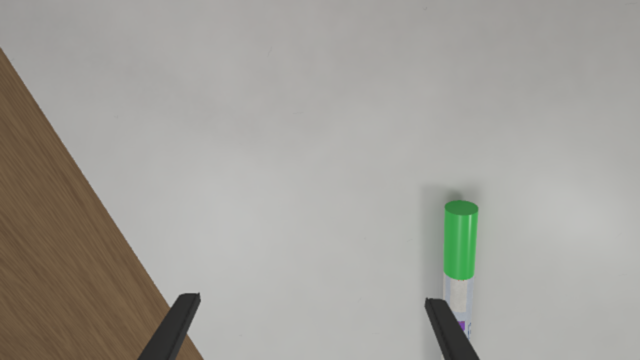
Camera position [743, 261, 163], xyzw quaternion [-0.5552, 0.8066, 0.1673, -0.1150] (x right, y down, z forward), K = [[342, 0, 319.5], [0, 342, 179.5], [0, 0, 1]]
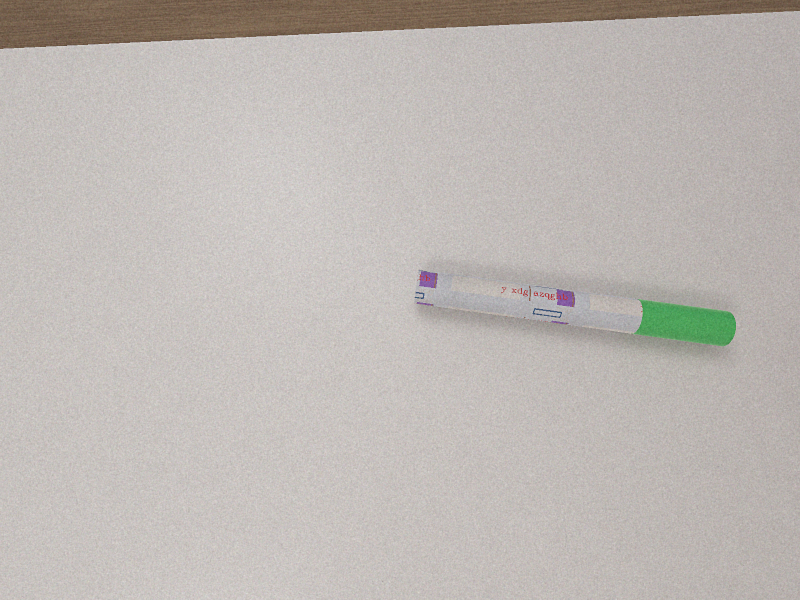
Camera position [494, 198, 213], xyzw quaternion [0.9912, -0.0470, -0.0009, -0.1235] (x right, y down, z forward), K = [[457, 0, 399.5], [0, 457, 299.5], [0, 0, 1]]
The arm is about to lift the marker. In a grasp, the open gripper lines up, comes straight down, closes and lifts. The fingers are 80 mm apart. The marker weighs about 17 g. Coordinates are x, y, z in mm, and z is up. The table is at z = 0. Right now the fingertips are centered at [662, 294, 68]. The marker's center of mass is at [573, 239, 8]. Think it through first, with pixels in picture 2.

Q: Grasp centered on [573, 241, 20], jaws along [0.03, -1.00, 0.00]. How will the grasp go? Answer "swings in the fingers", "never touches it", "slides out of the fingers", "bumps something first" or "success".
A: Open fingertips: [559, 212] and [599, 388]
Their height above the table: 20 mm
Way in: clear.
Between the pads: nothing. They close 4 mm short of it.
Answer: never touches it
